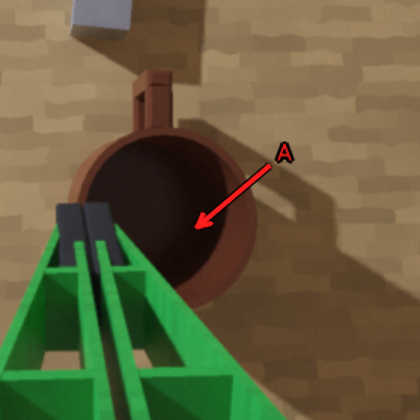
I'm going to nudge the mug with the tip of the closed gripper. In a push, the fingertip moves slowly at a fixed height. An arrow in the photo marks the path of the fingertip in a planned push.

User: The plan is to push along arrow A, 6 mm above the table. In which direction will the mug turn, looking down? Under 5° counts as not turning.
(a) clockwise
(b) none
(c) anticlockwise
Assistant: a
